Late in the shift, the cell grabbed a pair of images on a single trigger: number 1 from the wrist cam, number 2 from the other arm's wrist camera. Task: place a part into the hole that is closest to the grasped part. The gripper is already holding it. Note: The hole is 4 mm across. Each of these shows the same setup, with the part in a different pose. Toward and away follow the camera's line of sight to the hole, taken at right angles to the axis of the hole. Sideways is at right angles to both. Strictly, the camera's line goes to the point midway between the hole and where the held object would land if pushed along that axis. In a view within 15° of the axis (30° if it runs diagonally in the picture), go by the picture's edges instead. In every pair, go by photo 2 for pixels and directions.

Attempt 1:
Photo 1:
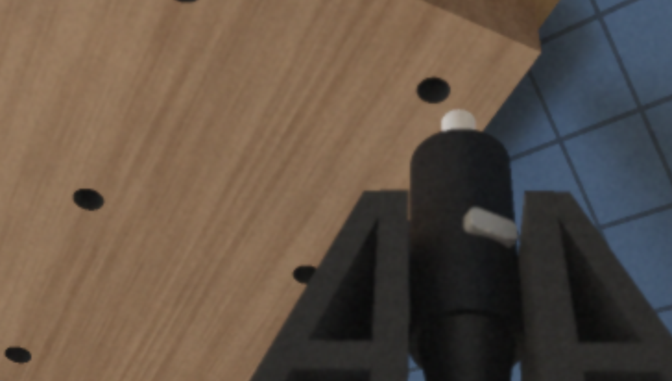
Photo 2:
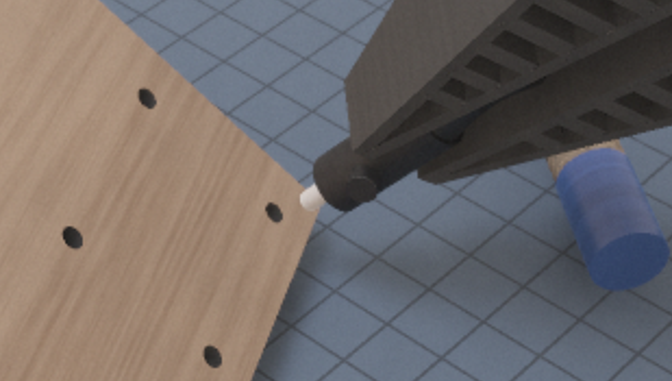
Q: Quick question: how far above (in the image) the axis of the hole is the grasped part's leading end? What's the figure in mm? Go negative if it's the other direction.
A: -2
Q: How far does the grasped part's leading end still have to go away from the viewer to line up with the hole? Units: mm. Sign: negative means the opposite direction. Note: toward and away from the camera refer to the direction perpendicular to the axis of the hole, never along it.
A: -2
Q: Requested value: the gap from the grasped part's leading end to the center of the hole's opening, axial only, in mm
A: 6

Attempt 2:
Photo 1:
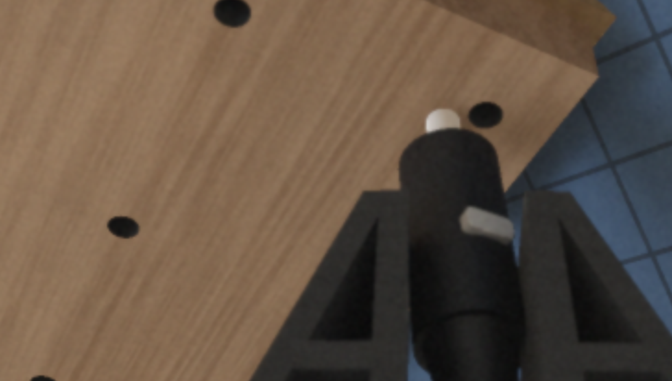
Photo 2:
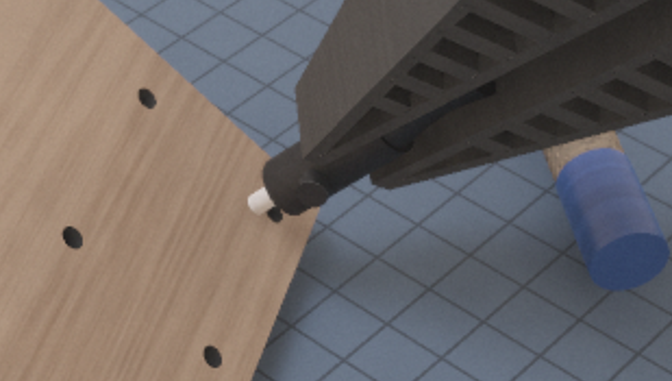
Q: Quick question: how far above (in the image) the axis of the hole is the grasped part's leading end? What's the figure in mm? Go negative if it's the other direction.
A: 3
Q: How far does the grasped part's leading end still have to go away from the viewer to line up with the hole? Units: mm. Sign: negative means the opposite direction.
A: 4
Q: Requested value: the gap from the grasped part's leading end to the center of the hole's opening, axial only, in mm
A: 1

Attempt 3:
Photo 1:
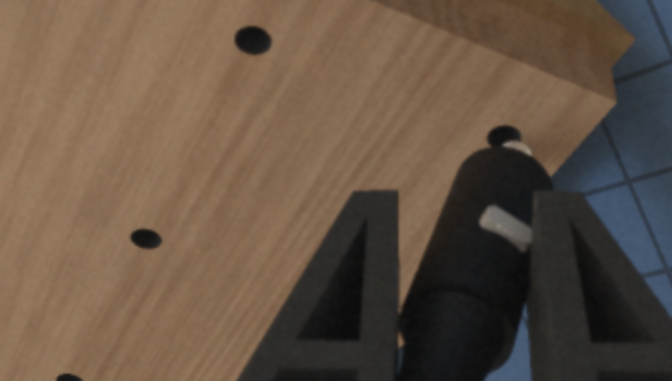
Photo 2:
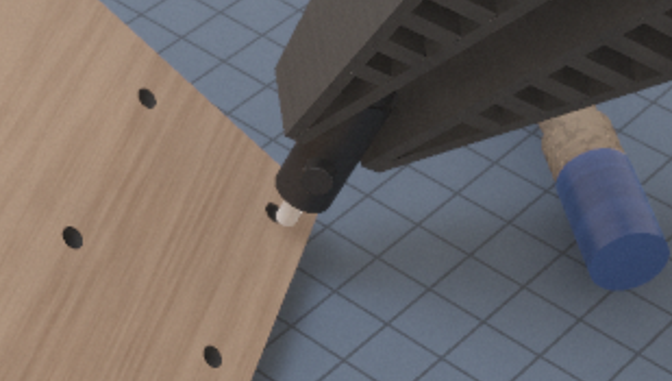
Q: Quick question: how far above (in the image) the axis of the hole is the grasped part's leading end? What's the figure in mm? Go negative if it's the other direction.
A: -2
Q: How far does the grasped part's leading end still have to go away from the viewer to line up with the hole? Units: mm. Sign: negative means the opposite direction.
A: 0
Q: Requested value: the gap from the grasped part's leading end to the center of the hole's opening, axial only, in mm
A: 1

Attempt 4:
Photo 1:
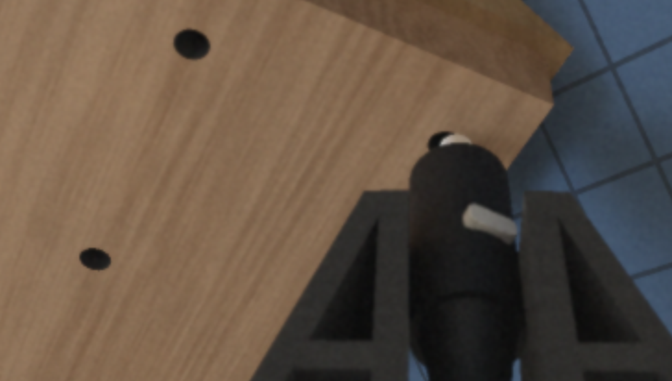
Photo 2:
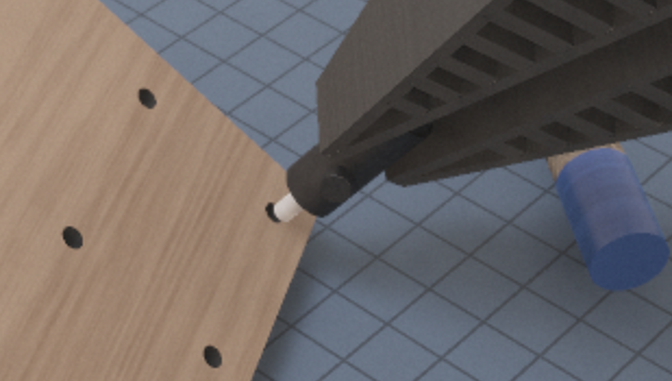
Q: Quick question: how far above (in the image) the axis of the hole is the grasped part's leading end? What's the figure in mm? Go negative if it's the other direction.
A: -1
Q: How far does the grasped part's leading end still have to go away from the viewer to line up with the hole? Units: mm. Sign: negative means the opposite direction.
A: -1
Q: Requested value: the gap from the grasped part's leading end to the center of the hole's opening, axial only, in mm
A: 1

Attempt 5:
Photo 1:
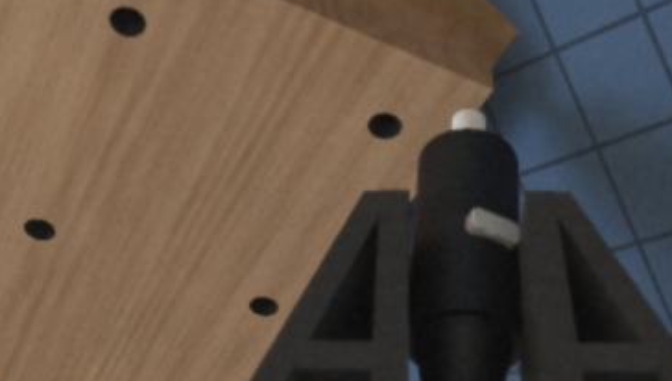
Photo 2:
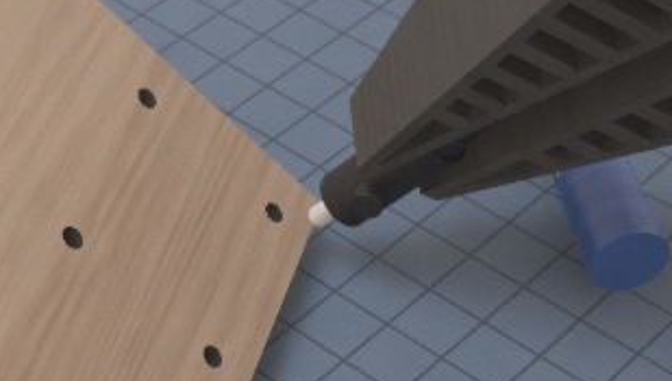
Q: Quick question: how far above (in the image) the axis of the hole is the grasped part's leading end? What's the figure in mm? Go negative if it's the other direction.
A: -5
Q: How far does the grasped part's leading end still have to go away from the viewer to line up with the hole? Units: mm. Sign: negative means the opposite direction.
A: -8
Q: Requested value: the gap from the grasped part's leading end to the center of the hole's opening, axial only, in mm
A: 1

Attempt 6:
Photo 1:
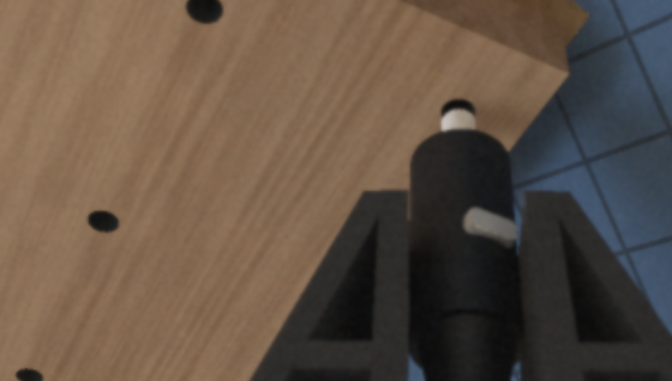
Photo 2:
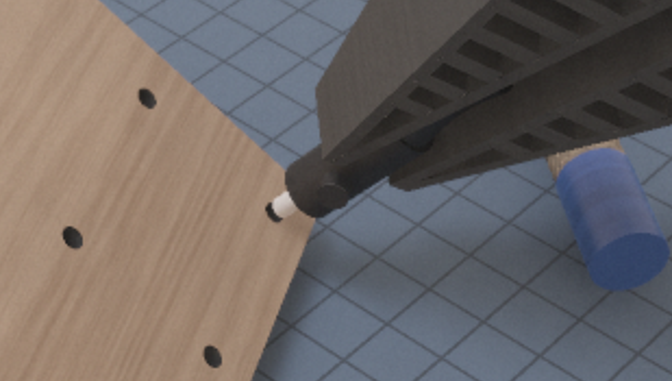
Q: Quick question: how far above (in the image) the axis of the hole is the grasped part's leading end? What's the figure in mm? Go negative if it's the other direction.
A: 0
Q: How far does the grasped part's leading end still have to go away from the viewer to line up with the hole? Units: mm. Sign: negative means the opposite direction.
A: 0
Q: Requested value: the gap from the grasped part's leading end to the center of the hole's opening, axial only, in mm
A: 2
